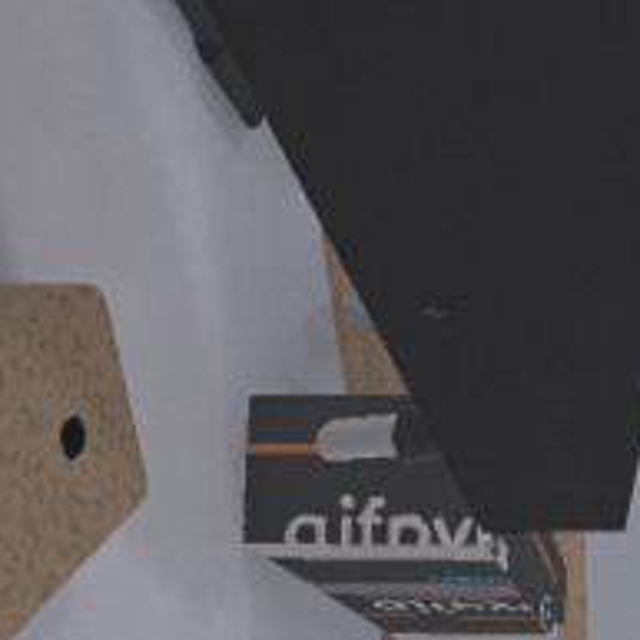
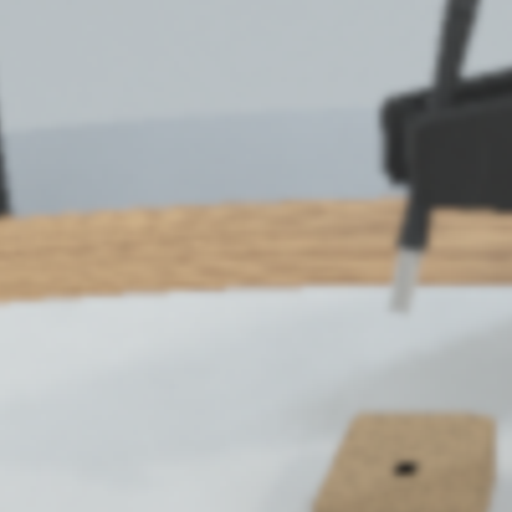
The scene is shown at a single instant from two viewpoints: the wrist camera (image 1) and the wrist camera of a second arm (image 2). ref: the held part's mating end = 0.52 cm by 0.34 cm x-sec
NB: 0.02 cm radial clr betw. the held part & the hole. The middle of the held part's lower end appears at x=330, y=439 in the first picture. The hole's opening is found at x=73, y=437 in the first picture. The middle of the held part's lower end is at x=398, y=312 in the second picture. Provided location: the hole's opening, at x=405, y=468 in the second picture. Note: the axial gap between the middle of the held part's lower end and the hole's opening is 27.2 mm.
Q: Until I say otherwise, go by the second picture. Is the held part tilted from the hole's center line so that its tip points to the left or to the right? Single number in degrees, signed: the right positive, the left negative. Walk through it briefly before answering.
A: Tip at x=398, y=312
30 mm back along its center line: x=436, y=123
If it were straight, that would be at x=390, y=123
The difference has a component of 46.9 px to the right
At about 6.77 px/mm, that's 46.9 / 6.77 = 6.9 mm
Its back end leans asin(6.9 / 30) = 13° that way, so its tip points to the left
Answer: -13
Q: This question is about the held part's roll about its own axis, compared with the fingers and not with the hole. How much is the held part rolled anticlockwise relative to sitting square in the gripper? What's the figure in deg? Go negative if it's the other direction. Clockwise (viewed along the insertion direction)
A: -26
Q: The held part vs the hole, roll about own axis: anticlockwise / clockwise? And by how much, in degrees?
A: Anticlockwise, 3°
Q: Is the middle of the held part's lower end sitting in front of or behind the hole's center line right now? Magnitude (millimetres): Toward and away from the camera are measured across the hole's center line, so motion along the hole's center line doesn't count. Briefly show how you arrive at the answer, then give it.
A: The second picture: tip at x=398, y=312, hole at x=405, y=468
The first picture: tip at x=330, y=439, hole at x=73, y=437
Let g be the gap along the axis, d the offset away from the second picture's camera, and s the offset to the right in the second picture
s ≈ 0.0 mm
In the second picture it looks 24.4 mm out along the axis: 0.9 g + 0.44 d = 24.4
In the first picture it looks 24.4 mm out along the axis: 0.9 g - 0.38 d - 0.22 s = 24.4
Solving: g = 27.1 mm, d = 0.0 mm
Answer: 0.0 mm
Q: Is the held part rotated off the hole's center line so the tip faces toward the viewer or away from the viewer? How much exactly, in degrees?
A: Toward, 16°
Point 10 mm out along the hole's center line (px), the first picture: x=167, y=438
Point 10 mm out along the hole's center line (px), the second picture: x=403, y=412
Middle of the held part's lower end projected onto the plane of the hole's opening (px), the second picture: x=405, y=468
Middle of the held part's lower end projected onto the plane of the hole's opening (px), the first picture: x=73, y=438
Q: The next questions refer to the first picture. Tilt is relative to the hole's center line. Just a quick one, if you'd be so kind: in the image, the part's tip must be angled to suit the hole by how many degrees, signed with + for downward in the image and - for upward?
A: -4°
